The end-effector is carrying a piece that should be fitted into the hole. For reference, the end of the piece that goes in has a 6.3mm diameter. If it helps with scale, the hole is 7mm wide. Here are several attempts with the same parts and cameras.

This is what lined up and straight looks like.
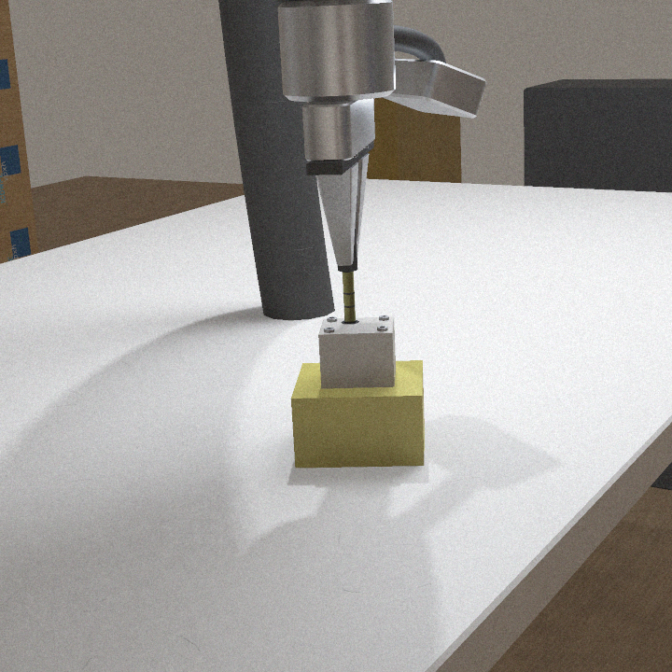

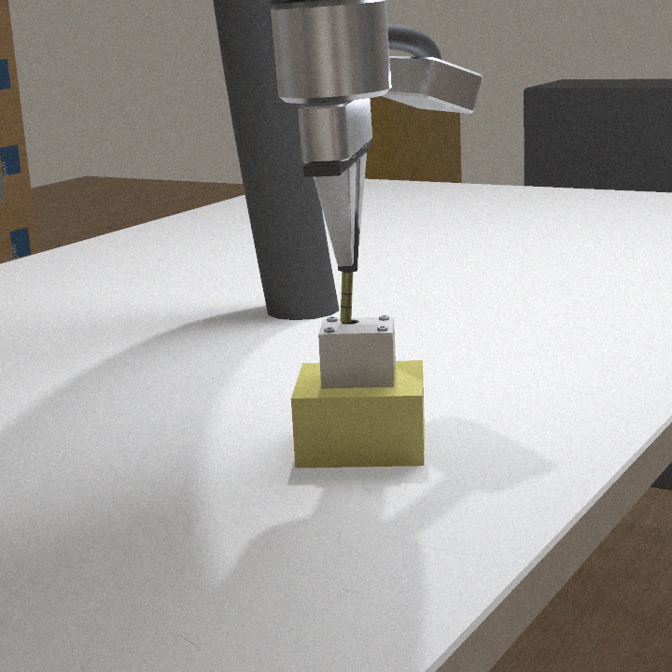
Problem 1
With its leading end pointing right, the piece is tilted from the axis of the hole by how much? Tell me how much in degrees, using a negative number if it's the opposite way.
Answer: -5
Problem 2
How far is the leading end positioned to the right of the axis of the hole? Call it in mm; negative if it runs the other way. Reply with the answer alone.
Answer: -2.5
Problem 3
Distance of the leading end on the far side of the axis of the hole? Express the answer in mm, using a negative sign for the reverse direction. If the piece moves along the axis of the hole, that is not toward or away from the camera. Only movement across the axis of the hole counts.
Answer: -1.8
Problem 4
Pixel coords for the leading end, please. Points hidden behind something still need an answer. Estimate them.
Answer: (345, 322)

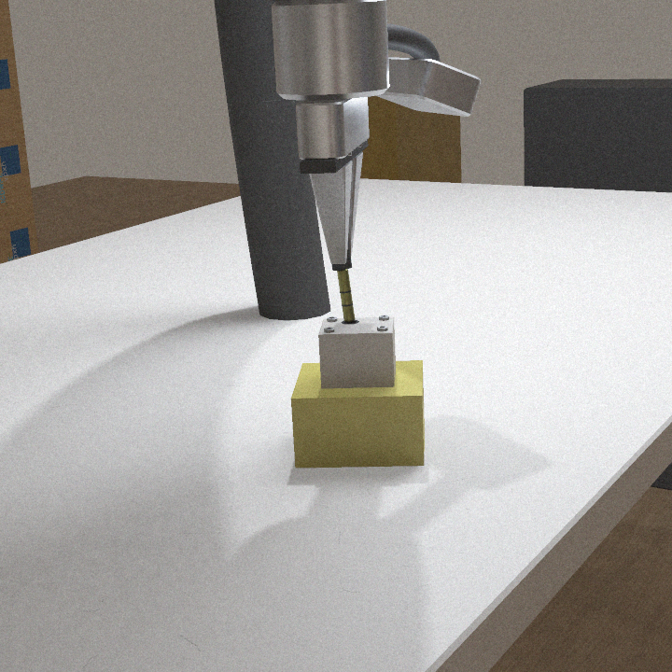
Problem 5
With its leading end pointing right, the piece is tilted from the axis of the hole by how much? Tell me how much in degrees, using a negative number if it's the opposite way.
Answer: +5
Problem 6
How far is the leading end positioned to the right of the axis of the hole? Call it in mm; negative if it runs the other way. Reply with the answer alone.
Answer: -0.3
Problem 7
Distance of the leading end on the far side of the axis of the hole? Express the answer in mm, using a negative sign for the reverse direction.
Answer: -2.4
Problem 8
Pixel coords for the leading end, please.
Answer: (349, 321)

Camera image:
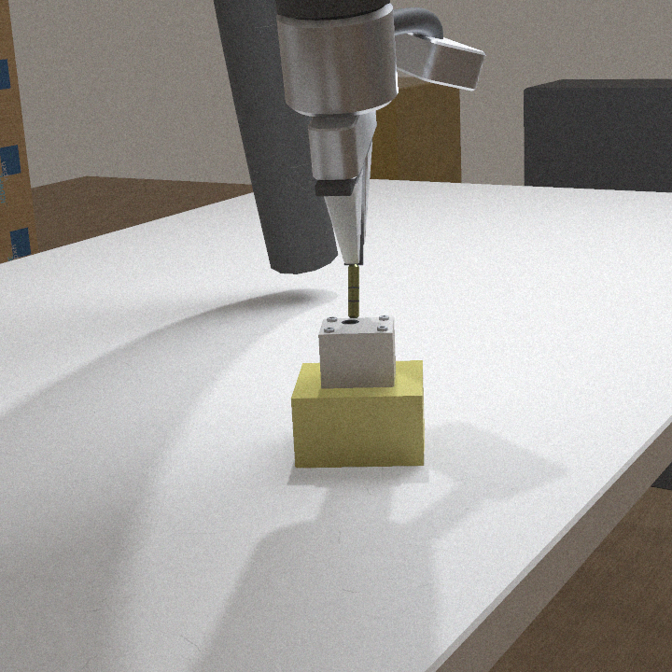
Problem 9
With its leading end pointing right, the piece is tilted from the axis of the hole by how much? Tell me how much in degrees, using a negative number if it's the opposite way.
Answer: -3
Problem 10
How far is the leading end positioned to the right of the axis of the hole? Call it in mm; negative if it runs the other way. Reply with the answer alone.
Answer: +2.0
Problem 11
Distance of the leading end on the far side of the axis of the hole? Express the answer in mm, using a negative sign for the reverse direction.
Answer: +5.4
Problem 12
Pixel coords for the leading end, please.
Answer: (353, 318)

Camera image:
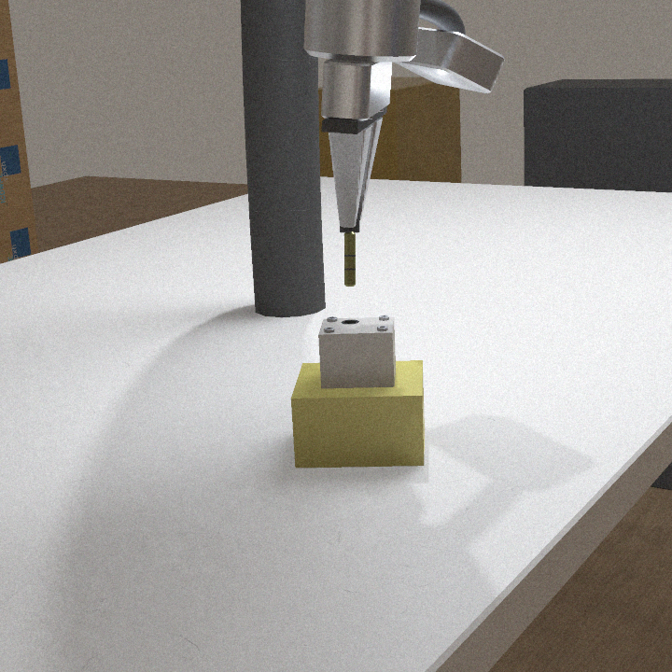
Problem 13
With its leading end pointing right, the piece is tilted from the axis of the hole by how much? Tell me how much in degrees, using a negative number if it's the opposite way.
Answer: -2
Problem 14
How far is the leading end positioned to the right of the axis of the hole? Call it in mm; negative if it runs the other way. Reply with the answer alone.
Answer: +0.9
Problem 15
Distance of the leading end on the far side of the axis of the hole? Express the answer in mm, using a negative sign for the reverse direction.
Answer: -3.8
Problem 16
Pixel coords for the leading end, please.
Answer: (350, 286)

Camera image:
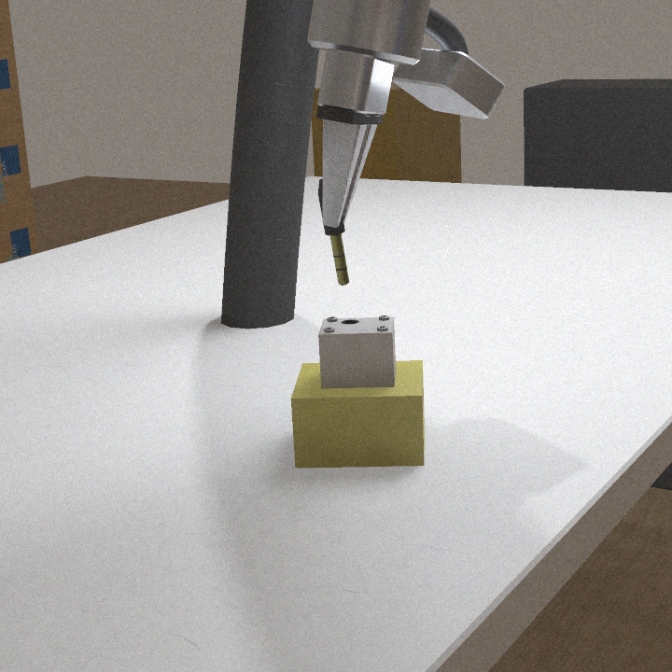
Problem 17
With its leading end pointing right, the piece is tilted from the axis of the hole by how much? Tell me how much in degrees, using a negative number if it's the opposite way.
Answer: +7
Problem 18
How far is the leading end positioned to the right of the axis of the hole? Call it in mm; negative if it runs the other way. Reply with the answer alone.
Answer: -2.4
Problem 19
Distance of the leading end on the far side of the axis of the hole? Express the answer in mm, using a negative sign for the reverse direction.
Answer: -4.9
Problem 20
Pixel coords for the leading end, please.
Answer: (344, 284)

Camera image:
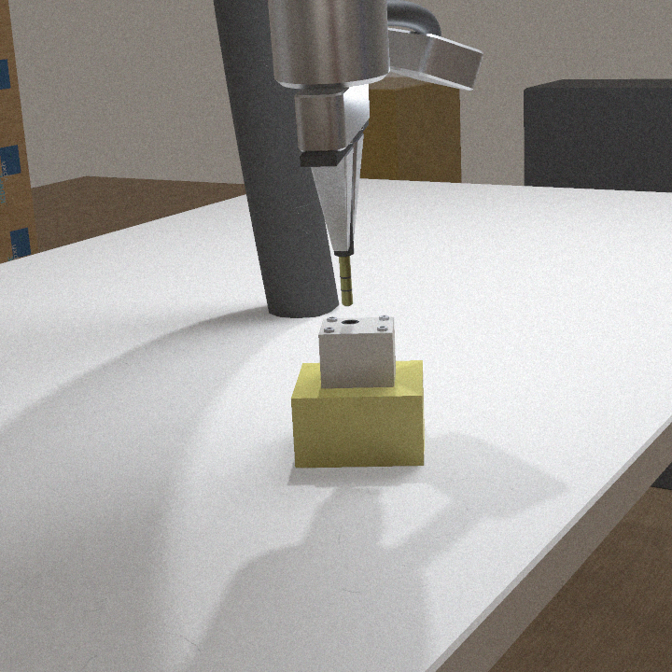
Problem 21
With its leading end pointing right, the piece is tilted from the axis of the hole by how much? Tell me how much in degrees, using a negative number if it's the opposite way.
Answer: +1
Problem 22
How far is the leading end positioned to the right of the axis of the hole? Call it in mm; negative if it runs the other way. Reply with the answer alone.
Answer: -1.0
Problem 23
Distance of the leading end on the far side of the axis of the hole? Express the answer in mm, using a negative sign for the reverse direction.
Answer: -2.7
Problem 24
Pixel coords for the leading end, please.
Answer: (347, 305)

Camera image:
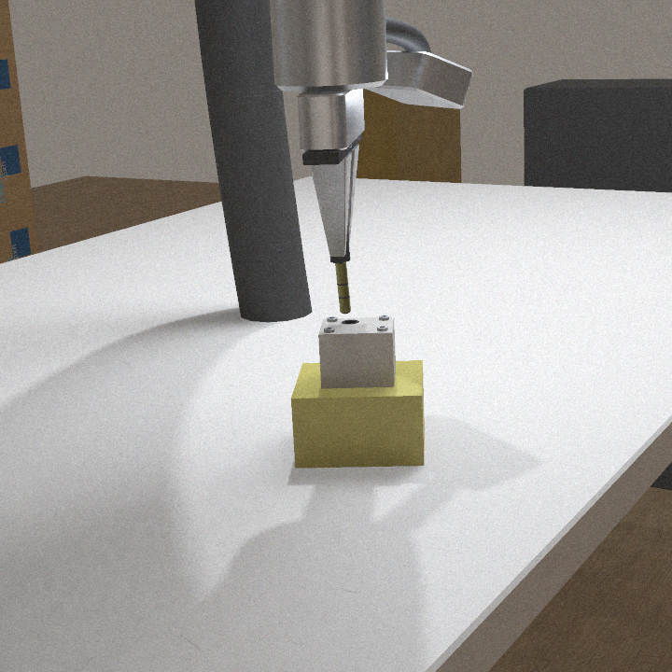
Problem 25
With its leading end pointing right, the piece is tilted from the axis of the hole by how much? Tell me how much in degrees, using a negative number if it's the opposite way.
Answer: +3
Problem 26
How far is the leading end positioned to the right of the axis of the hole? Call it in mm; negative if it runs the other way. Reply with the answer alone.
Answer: -2.3
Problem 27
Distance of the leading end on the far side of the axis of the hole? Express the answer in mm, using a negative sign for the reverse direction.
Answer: +0.4
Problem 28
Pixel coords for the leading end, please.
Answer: (345, 312)
